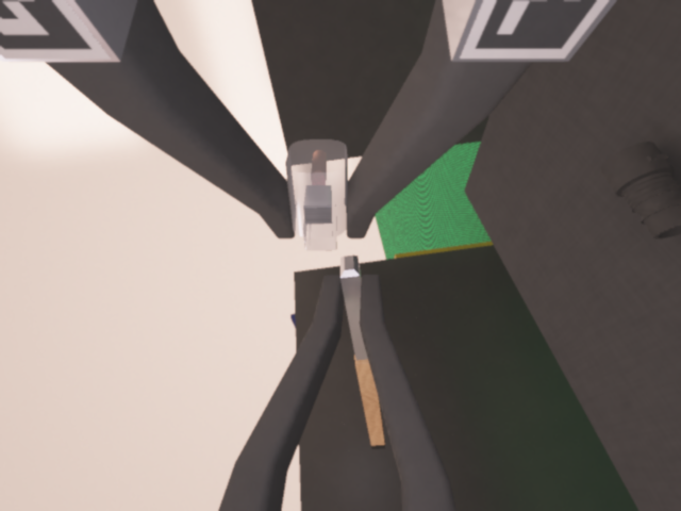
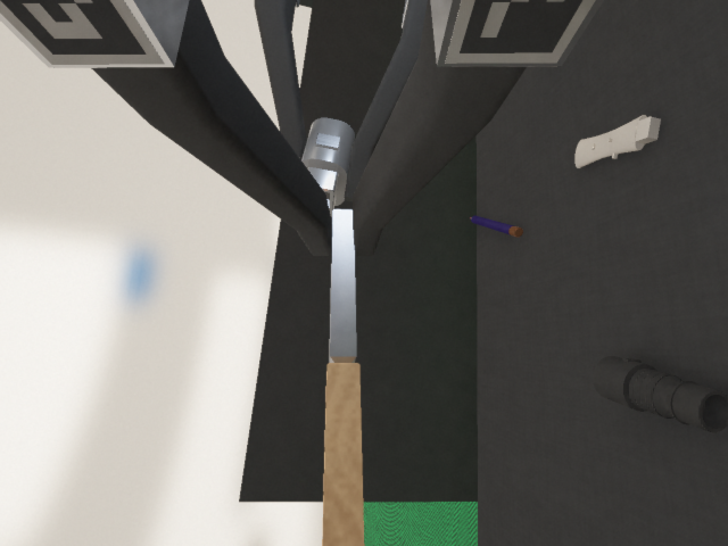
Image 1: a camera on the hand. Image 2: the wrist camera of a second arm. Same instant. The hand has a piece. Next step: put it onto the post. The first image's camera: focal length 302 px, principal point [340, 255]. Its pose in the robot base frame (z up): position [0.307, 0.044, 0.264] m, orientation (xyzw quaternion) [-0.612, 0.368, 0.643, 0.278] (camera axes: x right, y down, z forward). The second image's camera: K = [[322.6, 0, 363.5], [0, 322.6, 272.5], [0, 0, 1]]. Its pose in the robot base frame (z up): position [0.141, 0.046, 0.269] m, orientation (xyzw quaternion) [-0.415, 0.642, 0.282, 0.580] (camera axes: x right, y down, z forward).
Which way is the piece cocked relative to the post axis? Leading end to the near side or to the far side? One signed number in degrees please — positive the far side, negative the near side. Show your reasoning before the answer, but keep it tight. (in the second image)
Leading end at [318, 202]
30 mm back along its center line: [330, 153]
If it were straight, that would be at [321, 156]
The difference has a component of 3.5 px to the near side
At about 1.69 px/mm, that's 3.5 / 1.69 = 2.1 mm
Its back end leans asin(2.1 / 30) = 4° that way, so its leading end points to the far side
Answer: 4
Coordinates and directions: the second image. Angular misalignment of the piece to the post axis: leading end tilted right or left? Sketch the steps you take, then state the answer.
Leading end at [318, 202]
30 mm back along its center line: [330, 153]
If it were straight, that would be at [321, 156]
The difference has a component of 9.1 px right
At about 2.09 px/mm, that's 9.1 / 2.09 = 4.4 mm
Its back end leans asin(4.4 / 30) = 8° that way, so its leading end points left
Answer: left
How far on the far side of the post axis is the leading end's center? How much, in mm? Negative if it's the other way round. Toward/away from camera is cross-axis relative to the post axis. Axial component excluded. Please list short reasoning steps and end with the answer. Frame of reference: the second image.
The second image: leading end at [318, 202], post at [342, 217]
The first image: leading end at [321, 236], post at [348, 262]
Let g be the gap along the axis, d the offset away from the second image's camera, and s the offset to the right in the second image
s ≈ -10.1 mm
In the second image it looks 6.3 mm out along the axis: 0.77 g - 0.64 d - 0.03 s = 6.3
In the first image it looks 12.7 mm out along the axis: 0.8 g + 0.6 d - 0.05 s = 12.7
Solving: g = 11.7 mm, d = 4.7 mm
Answer: 4.7
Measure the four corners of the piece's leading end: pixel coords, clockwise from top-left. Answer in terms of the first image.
[307, 224], [336, 223], [337, 250], [304, 251]
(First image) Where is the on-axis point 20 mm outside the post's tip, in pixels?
[342, 222]
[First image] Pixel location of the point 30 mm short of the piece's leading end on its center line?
[318, 170]
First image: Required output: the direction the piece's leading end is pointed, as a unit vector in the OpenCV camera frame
[0.00, 0.77, 0.64]
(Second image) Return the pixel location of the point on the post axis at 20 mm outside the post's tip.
[342, 182]
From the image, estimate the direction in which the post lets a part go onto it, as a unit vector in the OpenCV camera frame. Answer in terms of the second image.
[0.03, 0.86, -0.50]
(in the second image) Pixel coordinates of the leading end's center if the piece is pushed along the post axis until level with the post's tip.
[317, 223]
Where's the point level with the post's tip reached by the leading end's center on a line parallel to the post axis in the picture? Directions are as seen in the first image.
[326, 258]
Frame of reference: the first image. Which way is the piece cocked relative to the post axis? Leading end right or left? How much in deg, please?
left, 8°
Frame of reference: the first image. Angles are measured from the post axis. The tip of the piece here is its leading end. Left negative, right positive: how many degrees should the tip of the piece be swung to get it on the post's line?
8°
